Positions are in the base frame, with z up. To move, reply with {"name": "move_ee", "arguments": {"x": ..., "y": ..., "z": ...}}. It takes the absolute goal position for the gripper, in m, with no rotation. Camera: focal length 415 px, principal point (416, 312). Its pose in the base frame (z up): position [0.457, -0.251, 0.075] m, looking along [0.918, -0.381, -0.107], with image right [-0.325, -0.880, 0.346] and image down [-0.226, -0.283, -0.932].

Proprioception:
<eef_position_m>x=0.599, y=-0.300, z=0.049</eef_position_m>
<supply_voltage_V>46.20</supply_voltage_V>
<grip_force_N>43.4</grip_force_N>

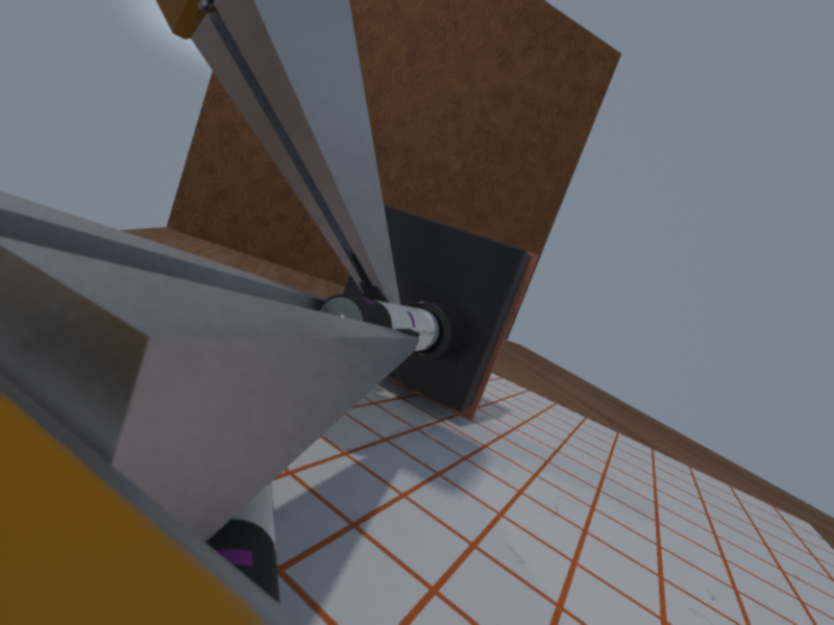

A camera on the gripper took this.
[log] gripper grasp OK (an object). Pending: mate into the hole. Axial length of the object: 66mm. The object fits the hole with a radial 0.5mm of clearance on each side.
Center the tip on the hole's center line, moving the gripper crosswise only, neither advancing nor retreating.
{"name": "move_ee", "arguments": {"x": 0.598, "y": -0.301, "z": 0.048}}

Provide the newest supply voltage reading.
46.20 V

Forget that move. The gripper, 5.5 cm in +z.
{"name": "move_ee", "arguments": {"x": 0.599, "y": -0.300, "z": 0.104}}
